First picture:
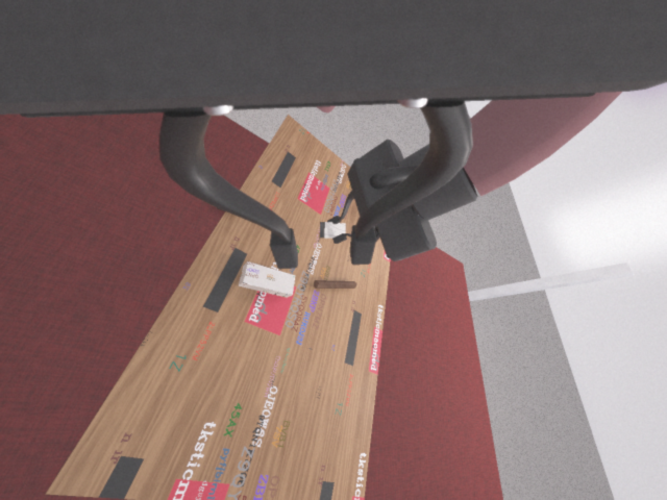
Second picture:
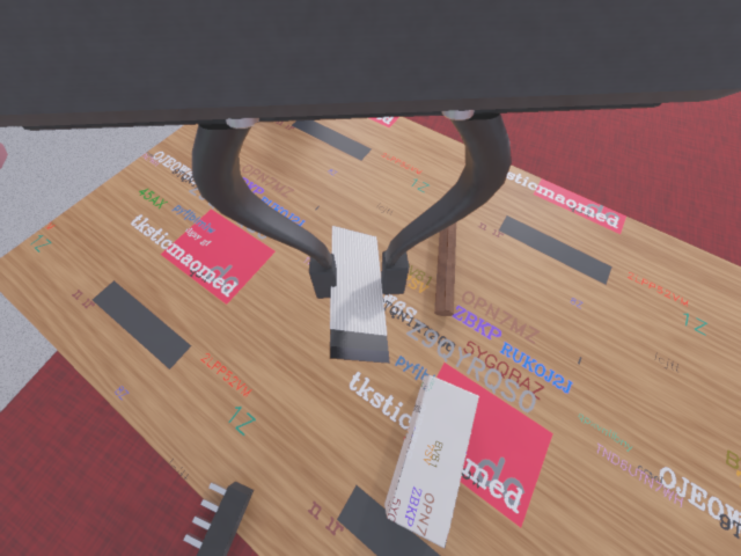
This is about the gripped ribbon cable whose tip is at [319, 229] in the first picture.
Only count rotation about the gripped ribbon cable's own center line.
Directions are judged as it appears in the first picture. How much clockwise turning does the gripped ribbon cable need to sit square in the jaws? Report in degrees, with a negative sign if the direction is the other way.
-23
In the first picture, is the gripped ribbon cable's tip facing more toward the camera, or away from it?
toward
